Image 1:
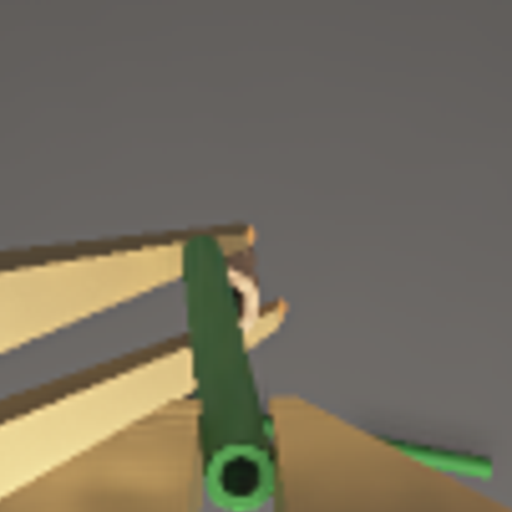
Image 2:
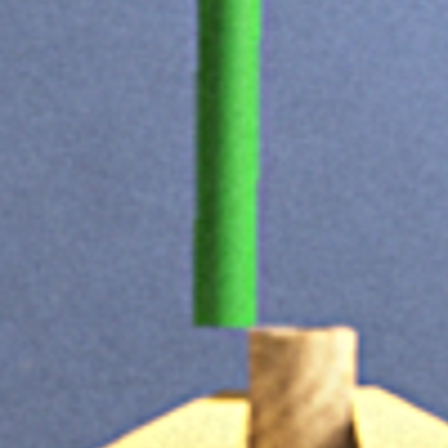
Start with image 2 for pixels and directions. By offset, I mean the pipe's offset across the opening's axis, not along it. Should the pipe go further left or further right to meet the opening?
right
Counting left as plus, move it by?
-9 mm
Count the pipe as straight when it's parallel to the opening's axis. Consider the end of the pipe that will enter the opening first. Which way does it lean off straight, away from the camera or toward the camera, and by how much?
Toward the camera, 3°
